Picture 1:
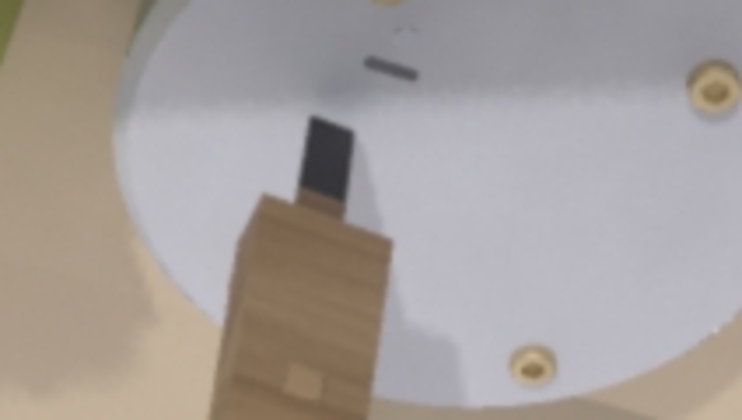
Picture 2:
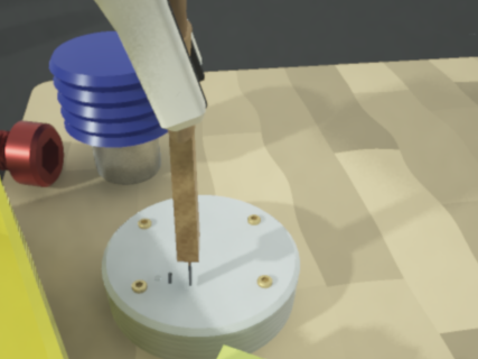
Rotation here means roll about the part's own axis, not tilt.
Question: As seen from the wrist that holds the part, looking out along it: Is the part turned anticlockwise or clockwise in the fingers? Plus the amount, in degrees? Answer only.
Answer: clockwise, 3.4°
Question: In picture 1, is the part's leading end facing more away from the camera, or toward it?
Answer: away
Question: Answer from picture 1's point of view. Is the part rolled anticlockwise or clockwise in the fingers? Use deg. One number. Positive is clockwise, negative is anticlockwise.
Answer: 3.4
